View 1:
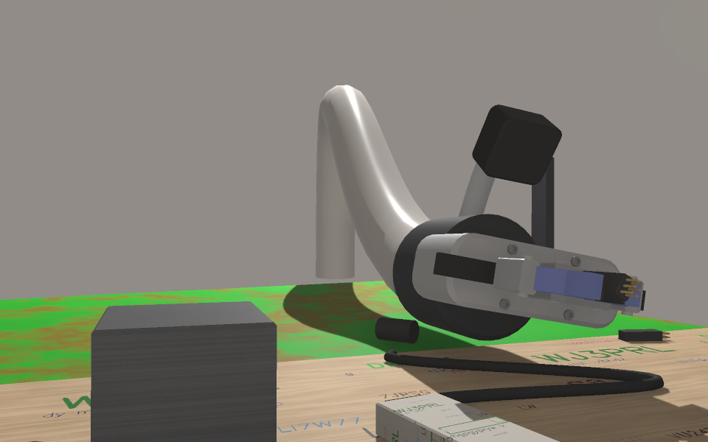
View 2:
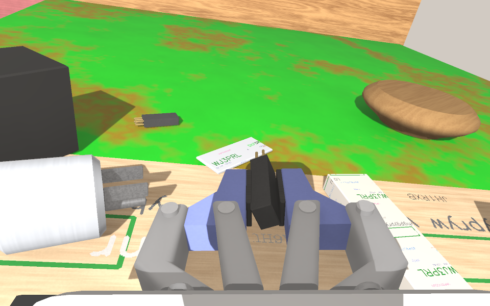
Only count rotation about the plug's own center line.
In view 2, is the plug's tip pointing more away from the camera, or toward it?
away
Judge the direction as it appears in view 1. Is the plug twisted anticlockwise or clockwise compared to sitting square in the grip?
clockwise
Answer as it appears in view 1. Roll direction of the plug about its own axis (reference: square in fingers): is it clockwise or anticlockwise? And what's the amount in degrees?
clockwise, 21°
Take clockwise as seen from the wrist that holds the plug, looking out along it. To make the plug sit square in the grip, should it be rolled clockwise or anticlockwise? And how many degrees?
clockwise, 21°
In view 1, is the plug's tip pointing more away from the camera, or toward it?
toward
